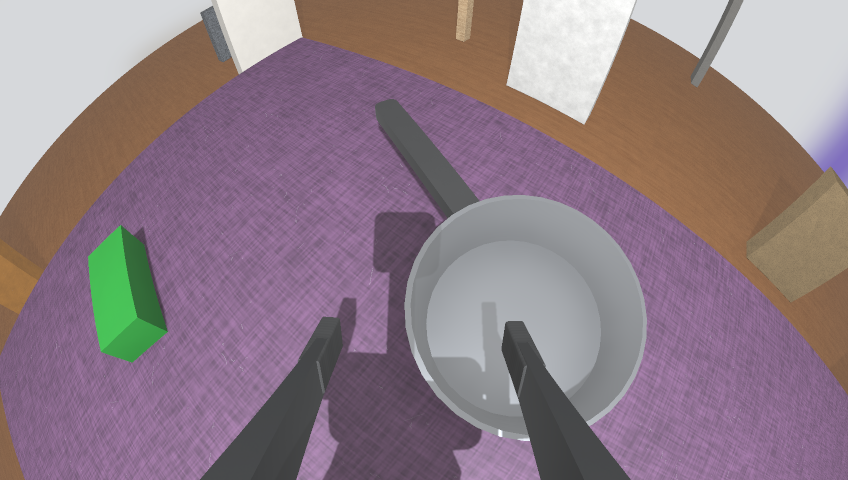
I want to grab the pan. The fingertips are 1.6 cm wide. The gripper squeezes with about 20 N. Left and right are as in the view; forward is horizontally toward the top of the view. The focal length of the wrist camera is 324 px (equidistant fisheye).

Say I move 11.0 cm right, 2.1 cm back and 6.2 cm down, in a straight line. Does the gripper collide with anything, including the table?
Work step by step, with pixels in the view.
Path of the gripper's tip: [422, 336] to [571, 374]
Height above the table: 6.0 cm to -0.3 cm
After 4.3 cm, a finger hits the pan at [411, 346].
Answer: Yes

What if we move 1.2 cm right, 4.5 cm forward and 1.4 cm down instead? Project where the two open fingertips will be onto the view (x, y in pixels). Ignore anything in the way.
[372, 266] and [510, 268]
